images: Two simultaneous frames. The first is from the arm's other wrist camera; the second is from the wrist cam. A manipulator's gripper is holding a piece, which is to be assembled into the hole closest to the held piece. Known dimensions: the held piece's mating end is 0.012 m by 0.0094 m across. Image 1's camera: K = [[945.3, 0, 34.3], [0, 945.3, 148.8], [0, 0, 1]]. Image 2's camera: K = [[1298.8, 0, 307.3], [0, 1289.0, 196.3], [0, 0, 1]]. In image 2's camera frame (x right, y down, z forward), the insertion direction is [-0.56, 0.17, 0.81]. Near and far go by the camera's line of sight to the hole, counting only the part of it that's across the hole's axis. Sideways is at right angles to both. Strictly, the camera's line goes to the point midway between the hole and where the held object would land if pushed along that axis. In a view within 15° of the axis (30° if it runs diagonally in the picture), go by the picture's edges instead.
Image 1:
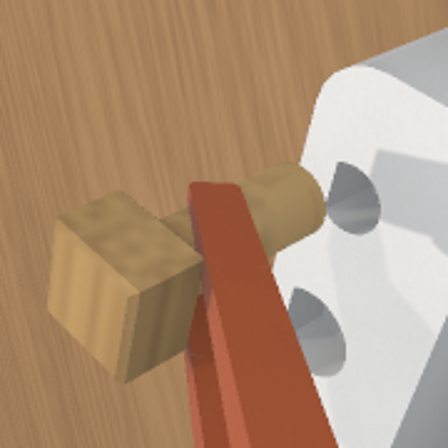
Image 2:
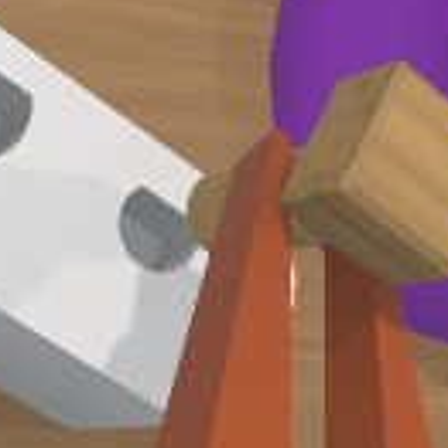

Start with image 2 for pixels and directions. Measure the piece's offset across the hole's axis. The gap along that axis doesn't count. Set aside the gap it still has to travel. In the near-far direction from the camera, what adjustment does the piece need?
Move it nearer the camera.
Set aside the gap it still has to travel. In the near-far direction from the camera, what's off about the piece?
It's too far from the camera.
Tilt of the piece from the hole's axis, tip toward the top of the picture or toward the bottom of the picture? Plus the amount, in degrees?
2° up
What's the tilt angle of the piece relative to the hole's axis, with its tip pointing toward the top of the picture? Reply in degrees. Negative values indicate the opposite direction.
+2
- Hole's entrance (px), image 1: [348, 198]
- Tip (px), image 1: [294, 198]
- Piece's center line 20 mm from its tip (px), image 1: [201, 245]
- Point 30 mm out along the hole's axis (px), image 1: [209, 267]
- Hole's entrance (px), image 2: [160, 227]
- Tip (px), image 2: [227, 214]
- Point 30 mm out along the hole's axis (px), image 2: [281, 188]
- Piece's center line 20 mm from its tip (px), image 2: [315, 194]
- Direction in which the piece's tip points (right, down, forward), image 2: [-0.57, 0.13, 0.81]
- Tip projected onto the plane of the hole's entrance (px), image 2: [185, 227]
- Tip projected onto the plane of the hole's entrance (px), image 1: [342, 175]
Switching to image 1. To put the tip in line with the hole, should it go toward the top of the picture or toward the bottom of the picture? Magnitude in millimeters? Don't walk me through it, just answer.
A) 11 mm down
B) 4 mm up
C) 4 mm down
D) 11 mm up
C
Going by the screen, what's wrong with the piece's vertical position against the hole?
It's high
